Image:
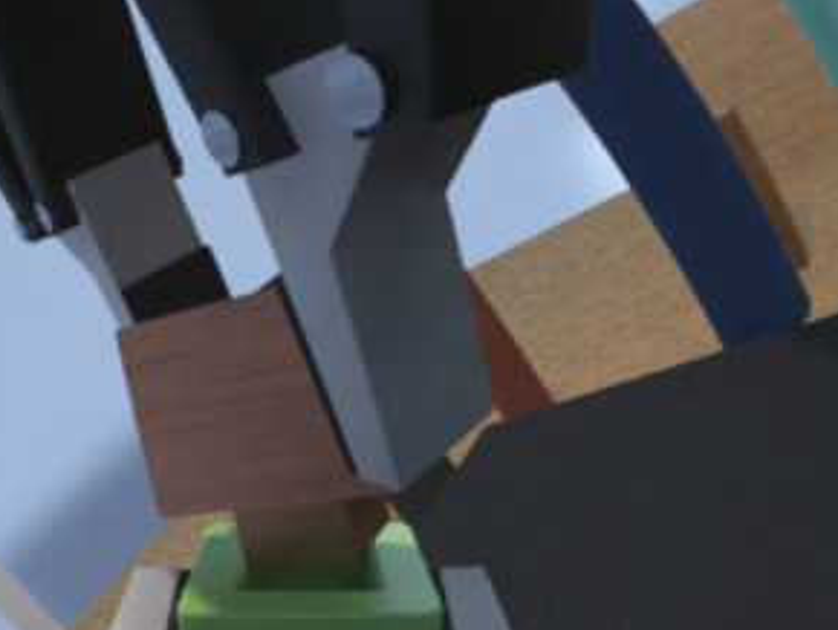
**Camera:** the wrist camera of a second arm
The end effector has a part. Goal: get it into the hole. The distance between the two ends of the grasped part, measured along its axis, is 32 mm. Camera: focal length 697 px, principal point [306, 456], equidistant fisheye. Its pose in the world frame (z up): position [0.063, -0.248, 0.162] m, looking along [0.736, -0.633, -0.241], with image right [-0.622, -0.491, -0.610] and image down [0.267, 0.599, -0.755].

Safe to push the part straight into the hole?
No. Tilt the part's tail end 12.2 degrees right and 4.0 degrees towards the camera, pivoting on its leading end. Turn it 22.1 degrees counterclockwise, as seen from its tail end. Move the part 1.5 mm left. Then slide it straight in.
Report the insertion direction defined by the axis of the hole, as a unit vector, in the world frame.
[0.44, 0.42, -0.79]
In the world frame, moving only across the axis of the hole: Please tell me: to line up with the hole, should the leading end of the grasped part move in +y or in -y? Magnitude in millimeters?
+y, 0.9 mm
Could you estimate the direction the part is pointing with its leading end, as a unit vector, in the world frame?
[0.25, 0.36, -0.90]
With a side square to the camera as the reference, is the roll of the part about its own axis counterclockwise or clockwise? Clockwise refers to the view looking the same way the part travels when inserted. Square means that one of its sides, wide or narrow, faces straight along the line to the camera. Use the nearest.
clockwise
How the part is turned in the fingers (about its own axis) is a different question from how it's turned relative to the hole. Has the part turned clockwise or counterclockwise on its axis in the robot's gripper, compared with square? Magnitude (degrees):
counterclockwise, 32.3 degrees
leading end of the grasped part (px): [321, 546]
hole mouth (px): [309, 561]
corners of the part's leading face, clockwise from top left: [251, 570], [294, 532], [387, 524], [355, 563]
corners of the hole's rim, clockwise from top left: [250, 538], [368, 538], [380, 588], [240, 588]
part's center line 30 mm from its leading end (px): [269, 309]
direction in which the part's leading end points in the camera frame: [0.21, 0.96, 0.17]
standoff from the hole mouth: 2.0 mm
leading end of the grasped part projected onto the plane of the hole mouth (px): [321, 561]
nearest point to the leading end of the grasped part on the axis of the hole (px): [309, 547]
